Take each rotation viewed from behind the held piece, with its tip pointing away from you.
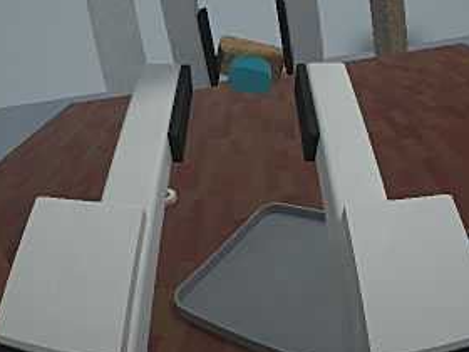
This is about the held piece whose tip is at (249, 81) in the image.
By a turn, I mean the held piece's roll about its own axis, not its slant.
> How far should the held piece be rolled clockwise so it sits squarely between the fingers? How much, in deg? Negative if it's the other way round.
22
